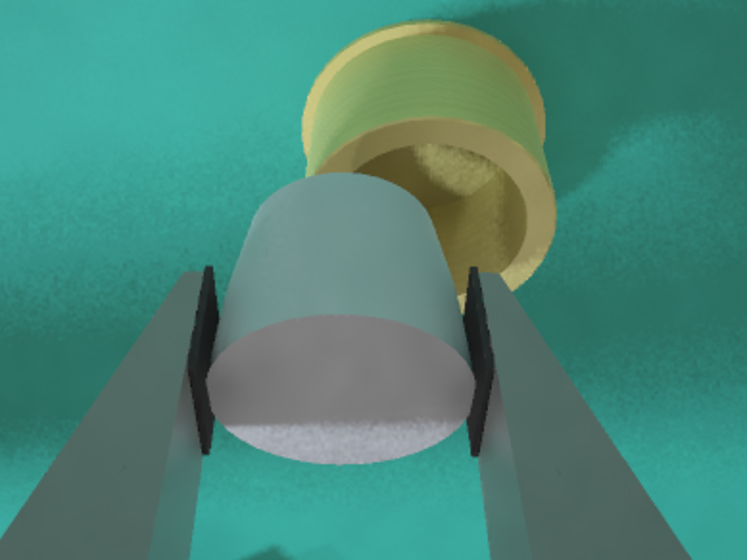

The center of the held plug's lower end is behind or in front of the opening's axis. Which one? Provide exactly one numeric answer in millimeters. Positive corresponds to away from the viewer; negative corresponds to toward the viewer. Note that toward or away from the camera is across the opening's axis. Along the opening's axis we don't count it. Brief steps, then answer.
Leading end at (342, 240), opening at (427, 227)
Gap along the axis ≈ 13.1 mm
Pushed straight in, it lands at (345, 187)
Its miss has a component of 39.3 px toward the viewer
Scale that way ≈ 5.03 px/mm
Offset = 39.3 / 5.03 = 7.8 mm
So: -7.8
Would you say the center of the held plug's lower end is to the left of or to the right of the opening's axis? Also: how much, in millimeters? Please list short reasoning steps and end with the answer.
Leading end at (342, 240), opening at (427, 227)
Gap along the axis ≈ 13.1 mm
Pushed straight in, it lands at (345, 187)
Its miss has a component of 81.6 px to the left
Scale that way ≈ 6.31 px/mm
Offset = 81.6 / 6.31 = 12.9 mm
So: Left, 12.9 mm
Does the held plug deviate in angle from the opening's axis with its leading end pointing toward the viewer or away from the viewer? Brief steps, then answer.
If it were straight, the held plug would be seen about 39° from end-on
It's seen about 47° from end-on
Its rear end leans 47 - 39 = 8° away from the viewer, so its leading end points toward the viewer
So: Toward
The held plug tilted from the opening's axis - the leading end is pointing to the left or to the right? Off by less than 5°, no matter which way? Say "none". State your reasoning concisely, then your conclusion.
Leading end at (342, 240)
20 mm back along its center line: (340, 353)
If it were straight, that would be at (334, 339)
The difference has a component of 5.5 px to the right
At about 7.84 px/mm, that's 5.5 / 7.84 = 0.7 mm
Its rear end leans asin(0.7 / 20) = 2° that way, so its leading end points to the left
So: none
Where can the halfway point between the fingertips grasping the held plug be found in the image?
(341, 311)
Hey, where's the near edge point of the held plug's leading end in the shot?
(339, 172)
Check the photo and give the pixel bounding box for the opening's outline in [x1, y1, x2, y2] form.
[328, 144, 526, 299]
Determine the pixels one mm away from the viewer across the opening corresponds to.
4.9
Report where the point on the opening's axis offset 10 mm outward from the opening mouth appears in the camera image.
(429, 267)
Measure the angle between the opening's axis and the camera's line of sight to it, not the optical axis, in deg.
38°
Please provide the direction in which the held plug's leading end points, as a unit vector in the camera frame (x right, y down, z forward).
[0.01, -0.72, 0.70]
